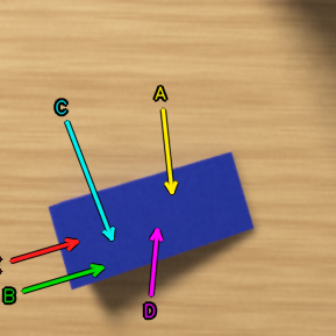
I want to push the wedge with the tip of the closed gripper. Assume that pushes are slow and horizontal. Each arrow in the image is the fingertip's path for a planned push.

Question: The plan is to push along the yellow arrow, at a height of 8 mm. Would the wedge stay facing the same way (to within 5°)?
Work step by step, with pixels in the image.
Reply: The push goes from (163, 110) to (171, 192).
In the image, it goes mostly down.
The center of mass is at (132, 223).
The push's line passes right of the center of mass.
Pushing down, right of the center of mass, turns it clockwise.
Answer: No.
